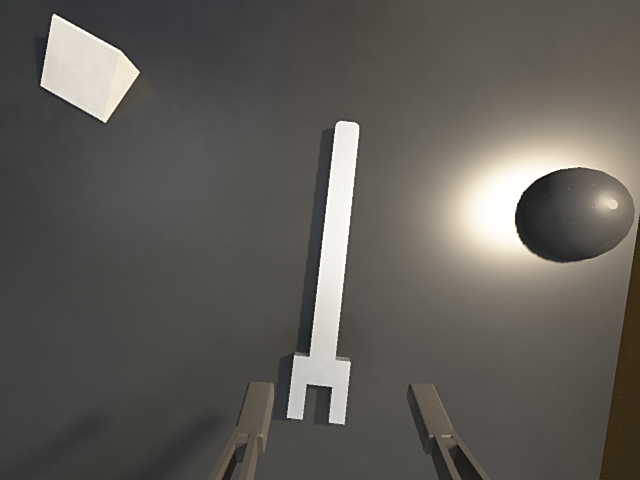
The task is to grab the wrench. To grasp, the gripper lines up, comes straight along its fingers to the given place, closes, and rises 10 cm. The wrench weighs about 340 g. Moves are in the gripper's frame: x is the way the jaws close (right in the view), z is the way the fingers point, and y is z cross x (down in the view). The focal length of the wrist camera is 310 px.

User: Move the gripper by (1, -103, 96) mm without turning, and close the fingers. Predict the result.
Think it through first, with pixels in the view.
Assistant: Open fingertips: (291, 126) and (382, 127)
Their height above the table: 54 mm
Way in: clear.
Between the pads: nothing. They close 47 mm short of it.
Answer: The fingers miss it, and close on air.

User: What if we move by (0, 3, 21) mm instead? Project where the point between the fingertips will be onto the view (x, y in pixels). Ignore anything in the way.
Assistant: (337, 360)

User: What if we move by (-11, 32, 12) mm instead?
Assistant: (314, 422)

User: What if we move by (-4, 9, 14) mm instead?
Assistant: (328, 383)

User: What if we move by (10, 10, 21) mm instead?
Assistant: (358, 373)

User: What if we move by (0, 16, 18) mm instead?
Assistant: (336, 387)

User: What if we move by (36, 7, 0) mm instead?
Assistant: (427, 404)

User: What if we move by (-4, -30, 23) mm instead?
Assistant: (330, 295)

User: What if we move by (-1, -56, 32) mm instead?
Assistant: (338, 234)
